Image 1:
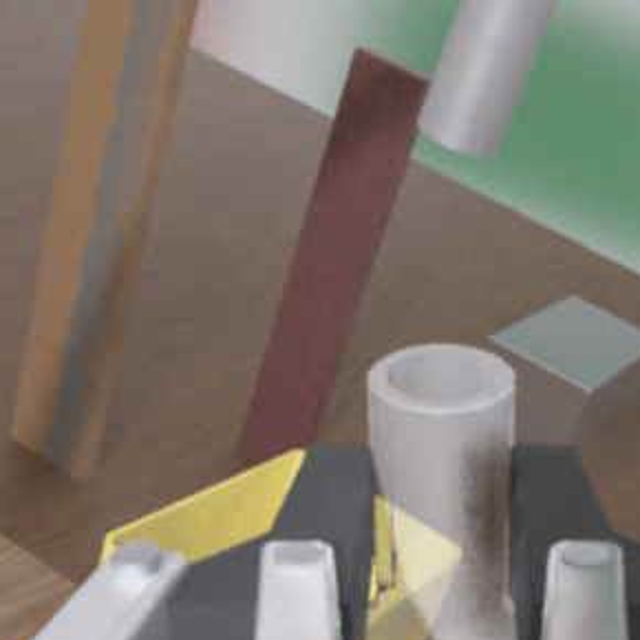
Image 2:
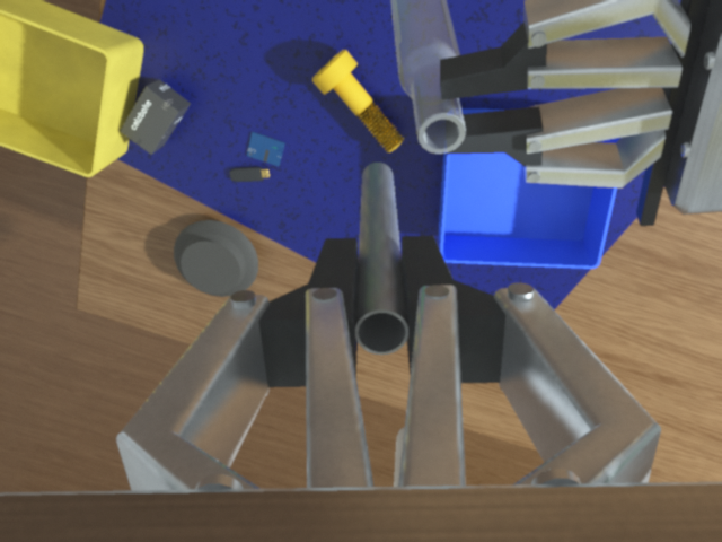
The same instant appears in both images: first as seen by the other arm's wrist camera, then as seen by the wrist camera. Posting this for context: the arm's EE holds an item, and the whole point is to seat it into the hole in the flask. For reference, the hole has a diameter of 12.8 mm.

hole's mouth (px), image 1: [441, 374]
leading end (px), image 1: [456, 137]
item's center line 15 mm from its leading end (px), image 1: [503, 15]
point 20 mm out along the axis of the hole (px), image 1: [441, 205]
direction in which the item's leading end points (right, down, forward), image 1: [-0.35, 0.75, 0.56]
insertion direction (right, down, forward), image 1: [0.00, 0.82, 0.57]
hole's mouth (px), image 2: [441, 134]
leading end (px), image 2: [377, 177]
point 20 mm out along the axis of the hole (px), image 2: [447, 169]
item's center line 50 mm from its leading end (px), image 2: [379, 238]
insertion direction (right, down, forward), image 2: [-0.01, -0.74, 0.67]
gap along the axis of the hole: 20.5 mm
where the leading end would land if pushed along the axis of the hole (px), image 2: [375, 141]
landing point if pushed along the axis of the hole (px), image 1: [455, 294]
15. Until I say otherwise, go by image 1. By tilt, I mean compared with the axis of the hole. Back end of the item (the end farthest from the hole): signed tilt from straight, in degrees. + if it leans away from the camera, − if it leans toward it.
-2°
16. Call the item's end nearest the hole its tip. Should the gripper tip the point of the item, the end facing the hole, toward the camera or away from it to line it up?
Toward the camera
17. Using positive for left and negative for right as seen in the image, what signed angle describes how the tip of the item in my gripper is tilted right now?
21°
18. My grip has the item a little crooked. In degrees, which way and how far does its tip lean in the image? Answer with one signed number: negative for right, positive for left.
21°
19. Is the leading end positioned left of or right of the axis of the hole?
right
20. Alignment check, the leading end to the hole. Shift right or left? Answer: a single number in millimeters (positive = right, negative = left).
-1.7
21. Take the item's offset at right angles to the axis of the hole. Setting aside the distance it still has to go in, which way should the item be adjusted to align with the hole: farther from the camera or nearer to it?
Nearer
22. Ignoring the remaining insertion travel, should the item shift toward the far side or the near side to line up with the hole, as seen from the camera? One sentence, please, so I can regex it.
It should shift toward the near side.
